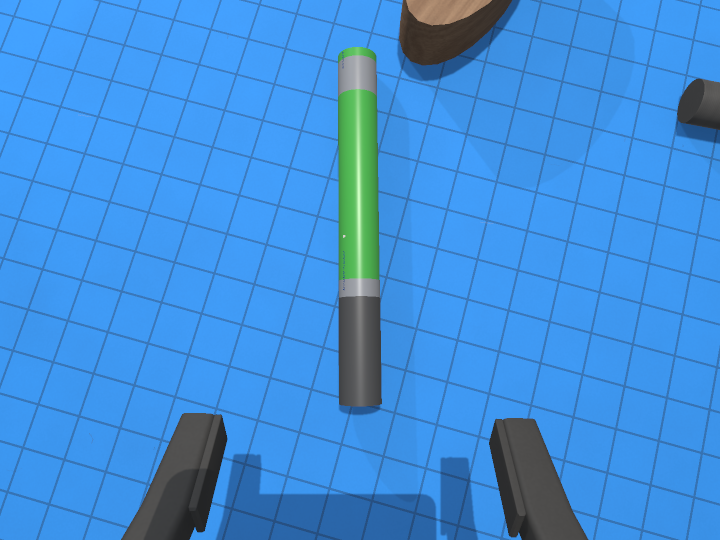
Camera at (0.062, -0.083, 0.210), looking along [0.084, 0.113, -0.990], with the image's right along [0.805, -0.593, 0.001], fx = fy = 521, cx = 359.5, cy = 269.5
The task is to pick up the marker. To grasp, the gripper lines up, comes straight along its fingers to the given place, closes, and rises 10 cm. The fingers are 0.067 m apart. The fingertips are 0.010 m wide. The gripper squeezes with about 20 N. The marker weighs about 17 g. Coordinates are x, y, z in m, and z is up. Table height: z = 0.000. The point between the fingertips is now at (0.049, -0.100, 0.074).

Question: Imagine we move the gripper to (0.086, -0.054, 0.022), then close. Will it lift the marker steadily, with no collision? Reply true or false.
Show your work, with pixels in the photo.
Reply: Open fingertips: (273, 238) and (456, 241)
Their height above the table: 0.022 m
Way in: clear.
Between the pads: nothing. They close 0.004 m to the side of it.
Answer: false

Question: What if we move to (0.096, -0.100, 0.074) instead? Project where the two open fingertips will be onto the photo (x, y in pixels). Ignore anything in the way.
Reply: (376, 314) and (634, 318)

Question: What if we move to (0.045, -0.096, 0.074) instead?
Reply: (204, 422) and (470, 426)
